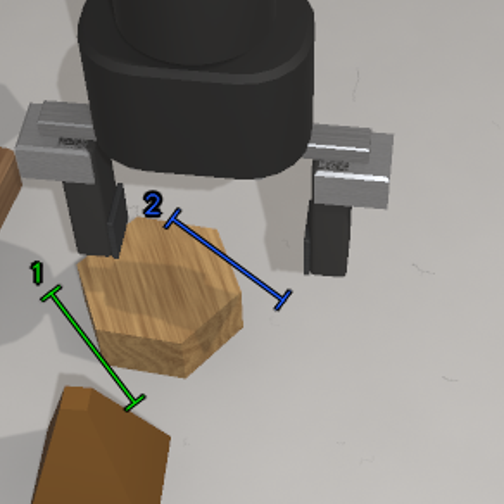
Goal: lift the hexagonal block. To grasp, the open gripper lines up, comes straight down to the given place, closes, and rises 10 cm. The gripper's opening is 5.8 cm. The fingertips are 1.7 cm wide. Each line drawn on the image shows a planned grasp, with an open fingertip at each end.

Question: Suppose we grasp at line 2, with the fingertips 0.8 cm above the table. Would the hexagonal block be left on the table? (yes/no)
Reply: yes
